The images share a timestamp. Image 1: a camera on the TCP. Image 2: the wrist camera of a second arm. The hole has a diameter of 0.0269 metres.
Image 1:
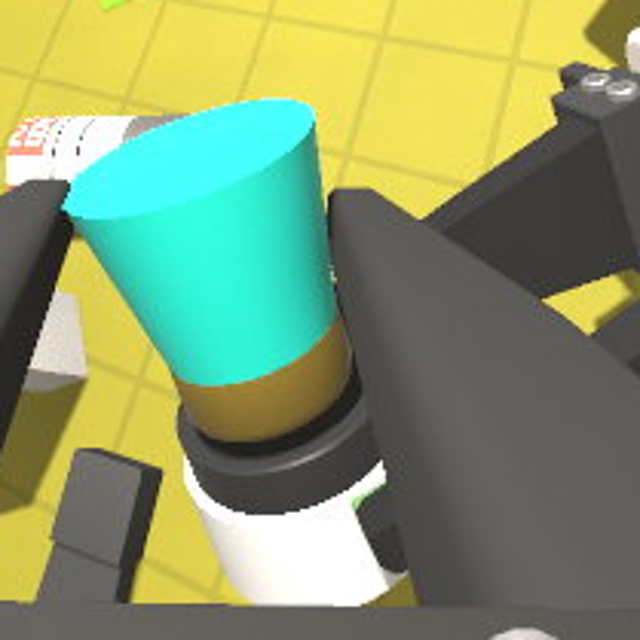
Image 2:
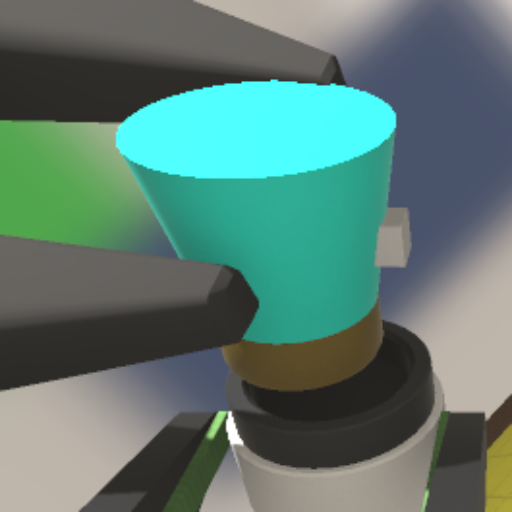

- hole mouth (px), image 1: (280, 384)
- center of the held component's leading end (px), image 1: (270, 381)
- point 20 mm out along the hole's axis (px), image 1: (237, 273)
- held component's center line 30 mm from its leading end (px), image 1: (205, 201)
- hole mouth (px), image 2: (330, 368)
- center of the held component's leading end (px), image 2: (305, 345)
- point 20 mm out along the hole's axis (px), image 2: (307, 262)
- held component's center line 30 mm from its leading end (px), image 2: (272, 176)
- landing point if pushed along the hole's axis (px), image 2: (310, 363)
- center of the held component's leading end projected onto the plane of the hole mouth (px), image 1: (278, 402)

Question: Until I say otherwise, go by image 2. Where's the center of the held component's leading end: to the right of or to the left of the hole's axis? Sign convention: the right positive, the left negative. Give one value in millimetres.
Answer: -3.1

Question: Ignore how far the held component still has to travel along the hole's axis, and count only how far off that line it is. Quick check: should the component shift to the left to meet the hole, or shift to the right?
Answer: It should shift to the right.

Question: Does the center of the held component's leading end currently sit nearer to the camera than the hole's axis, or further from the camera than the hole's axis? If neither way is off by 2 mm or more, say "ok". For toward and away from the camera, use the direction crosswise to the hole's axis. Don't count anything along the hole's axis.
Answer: further

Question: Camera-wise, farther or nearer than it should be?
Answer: Farther

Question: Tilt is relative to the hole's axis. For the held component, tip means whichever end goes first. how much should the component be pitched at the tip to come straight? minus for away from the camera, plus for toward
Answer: +2°

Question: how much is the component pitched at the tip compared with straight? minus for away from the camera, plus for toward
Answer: -2°

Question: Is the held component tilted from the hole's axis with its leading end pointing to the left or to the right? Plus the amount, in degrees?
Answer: left, 1°

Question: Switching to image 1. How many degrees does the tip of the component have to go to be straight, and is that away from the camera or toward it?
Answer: 2°, away from the camera

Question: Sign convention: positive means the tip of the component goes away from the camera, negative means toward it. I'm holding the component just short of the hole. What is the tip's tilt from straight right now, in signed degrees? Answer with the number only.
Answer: -2
